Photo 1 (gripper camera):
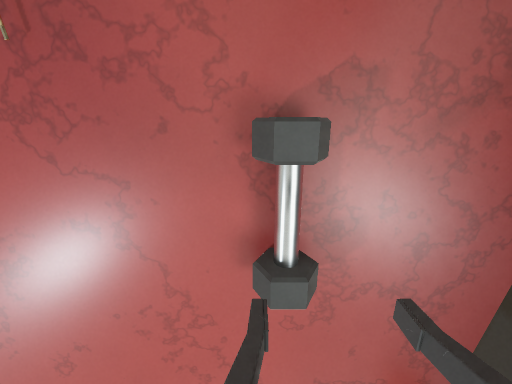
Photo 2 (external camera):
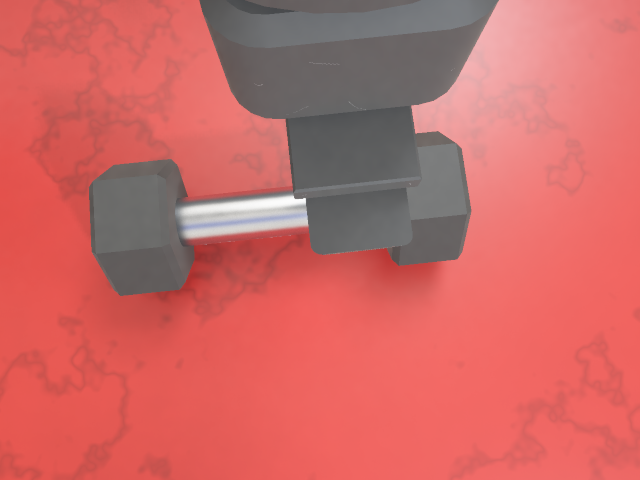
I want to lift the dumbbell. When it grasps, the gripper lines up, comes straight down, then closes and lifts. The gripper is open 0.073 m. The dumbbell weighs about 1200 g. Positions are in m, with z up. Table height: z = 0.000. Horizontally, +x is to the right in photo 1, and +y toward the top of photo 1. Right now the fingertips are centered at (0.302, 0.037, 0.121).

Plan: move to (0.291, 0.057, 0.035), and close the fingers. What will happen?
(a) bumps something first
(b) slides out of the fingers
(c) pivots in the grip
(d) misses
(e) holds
b

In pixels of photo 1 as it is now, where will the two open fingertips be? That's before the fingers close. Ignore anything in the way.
(250, 217) and (331, 216)

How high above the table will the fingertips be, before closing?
0.035 m

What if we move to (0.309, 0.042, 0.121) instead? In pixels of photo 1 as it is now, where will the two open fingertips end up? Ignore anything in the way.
(279, 300) and (408, 300)
